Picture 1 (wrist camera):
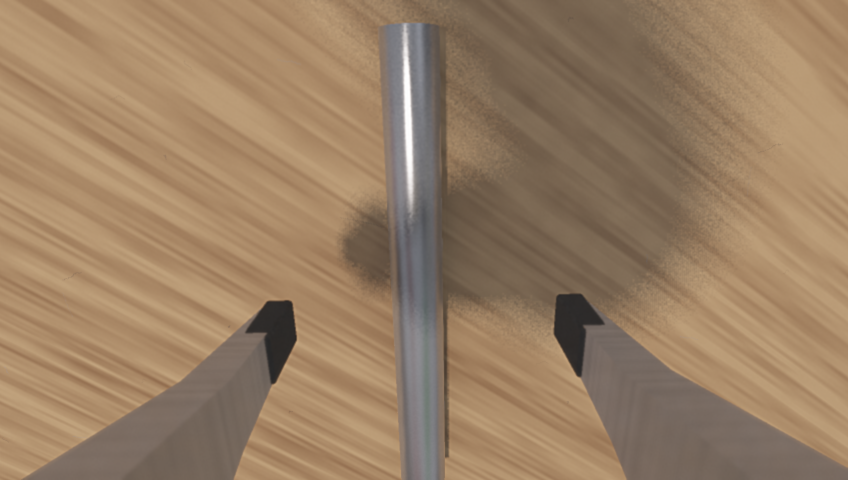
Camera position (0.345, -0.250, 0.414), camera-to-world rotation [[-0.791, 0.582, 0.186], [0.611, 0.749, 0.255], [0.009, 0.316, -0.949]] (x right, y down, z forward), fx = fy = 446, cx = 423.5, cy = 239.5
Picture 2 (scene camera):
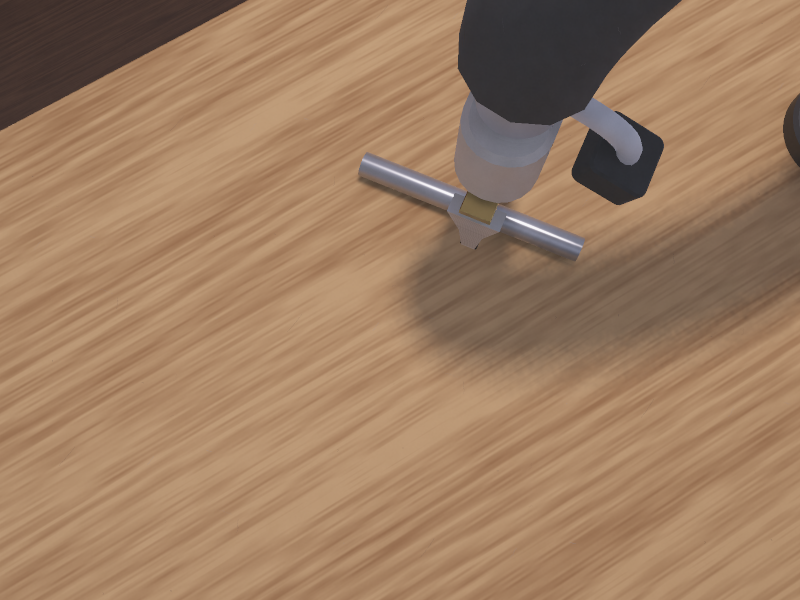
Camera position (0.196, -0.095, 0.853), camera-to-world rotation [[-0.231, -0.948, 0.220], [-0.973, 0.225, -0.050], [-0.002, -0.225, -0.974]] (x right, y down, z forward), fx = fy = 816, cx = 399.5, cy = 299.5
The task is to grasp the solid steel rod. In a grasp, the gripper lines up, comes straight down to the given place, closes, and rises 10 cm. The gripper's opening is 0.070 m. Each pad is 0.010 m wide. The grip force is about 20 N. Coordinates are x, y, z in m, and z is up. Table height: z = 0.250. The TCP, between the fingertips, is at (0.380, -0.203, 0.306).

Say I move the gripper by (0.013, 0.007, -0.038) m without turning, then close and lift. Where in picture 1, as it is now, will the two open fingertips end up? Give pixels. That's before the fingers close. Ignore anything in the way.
(309, 302) and (503, 297)

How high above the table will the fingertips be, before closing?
0.018 m

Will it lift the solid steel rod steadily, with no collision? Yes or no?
No
